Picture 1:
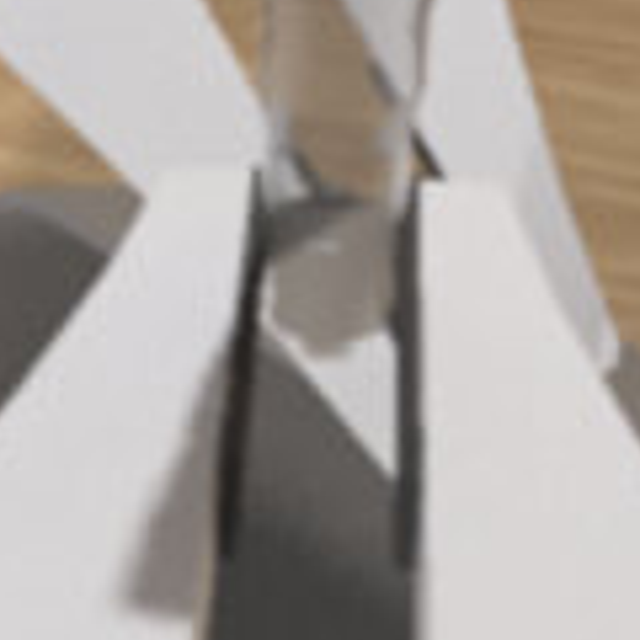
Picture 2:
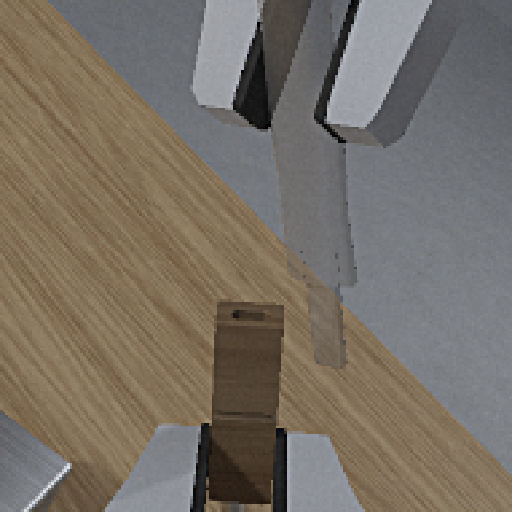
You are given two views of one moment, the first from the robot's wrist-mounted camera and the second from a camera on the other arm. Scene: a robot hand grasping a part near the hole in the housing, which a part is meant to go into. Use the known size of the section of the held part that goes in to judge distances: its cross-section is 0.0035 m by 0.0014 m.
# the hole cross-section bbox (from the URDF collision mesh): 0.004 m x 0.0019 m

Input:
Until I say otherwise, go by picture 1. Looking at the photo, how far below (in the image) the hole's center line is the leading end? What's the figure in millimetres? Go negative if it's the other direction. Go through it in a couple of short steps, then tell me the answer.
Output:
Leading end at (326, 350), hole at (503, 409)
Gap along the axis ≈ 0.4 mm
Pushed straight in, it lands at (327, 351)
Its miss has a component of 60.9 px toward the top of the picture
Scale that way ≈ 15.71 px/mm
Offset = 60.9 / 15.71 = 3.9 mm
Answer: -3.9

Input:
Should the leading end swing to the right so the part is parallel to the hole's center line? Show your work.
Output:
Leading end at (326, 350)
50 mm back along its center line: (338, 132)
If it were straight, that would be at (187, 238)
The difference has a component of 148.0 px to the right
At about 21.48 px/mm, that's 148.0 / 21.48 = 6.9 mm
Its rear end leans asin(6.9 / 50) = 8° that way, so its leading end points to the left
Answer: yes

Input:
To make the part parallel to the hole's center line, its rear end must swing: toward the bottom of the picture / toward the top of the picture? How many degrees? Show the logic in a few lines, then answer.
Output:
Leading end at (326, 350)
50 mm back along its center line: (338, 132)
If it were straight, that would be at (187, 238)
The difference has a component of 104.3 px toward the top of the picture
At about 21.73 px/mm, that's 104.3 / 21.73 = 4.8 mm
Its rear end leans asin(4.8 / 50) = 6° that way, so its leading end points toward the bottom of the picture
Answer: down, 6 deg

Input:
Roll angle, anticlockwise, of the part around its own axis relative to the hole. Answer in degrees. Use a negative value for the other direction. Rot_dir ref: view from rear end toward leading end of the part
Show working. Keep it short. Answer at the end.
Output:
Across its leading end, its midline runs from (303, 350) to (349, 350)
Matched to the hole, that would run from (306, 361) to (346, 339)
So it's rolled about 30° clockwise
Answer: -30

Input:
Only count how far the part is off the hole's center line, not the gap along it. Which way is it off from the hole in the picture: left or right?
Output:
Left

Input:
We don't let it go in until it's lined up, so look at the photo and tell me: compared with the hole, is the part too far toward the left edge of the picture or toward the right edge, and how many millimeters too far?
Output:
Toward the left edge, 11.5 mm
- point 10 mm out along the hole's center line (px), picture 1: (494, 396)
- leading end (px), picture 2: (330, 363)
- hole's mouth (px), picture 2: (250, 314)
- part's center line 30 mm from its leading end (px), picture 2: (301, 74)
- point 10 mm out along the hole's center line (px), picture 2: (255, 229)
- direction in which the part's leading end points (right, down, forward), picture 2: [0.13, 0.88, 0.46]
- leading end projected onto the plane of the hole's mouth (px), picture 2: (330, 367)

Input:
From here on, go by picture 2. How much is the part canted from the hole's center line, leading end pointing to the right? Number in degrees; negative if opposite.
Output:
10

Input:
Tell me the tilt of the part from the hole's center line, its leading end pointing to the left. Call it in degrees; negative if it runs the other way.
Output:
-10

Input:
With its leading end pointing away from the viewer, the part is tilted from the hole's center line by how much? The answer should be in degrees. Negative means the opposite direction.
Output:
1
